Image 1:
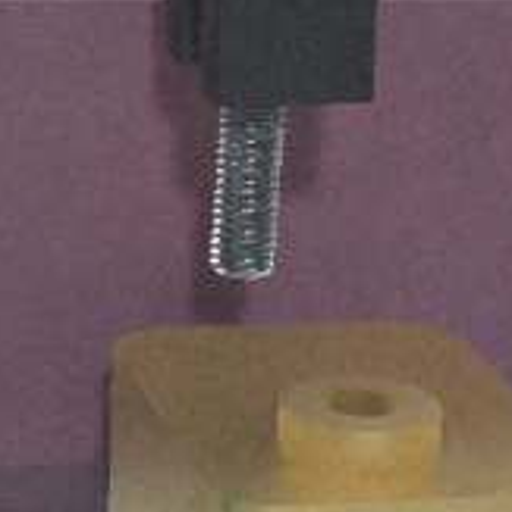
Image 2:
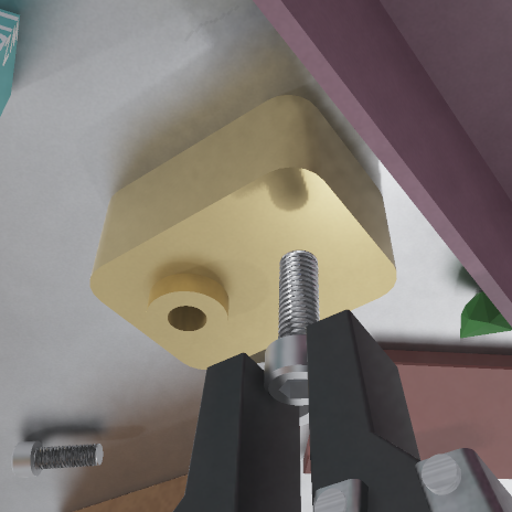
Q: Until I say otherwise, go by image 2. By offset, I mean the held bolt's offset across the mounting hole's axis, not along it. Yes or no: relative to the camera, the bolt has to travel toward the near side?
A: No
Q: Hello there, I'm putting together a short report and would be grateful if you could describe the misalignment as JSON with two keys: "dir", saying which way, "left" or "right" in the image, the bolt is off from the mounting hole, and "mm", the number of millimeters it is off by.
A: {"dir": "right", "mm": 24}
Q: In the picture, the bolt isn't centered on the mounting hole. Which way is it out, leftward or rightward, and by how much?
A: Rightward, 24 mm
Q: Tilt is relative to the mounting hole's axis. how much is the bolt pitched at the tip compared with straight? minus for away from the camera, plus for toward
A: +2°
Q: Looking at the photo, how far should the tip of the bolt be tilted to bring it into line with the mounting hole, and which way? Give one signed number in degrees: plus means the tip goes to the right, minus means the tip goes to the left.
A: -2°
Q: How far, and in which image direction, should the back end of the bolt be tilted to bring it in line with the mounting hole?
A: 2° to the right
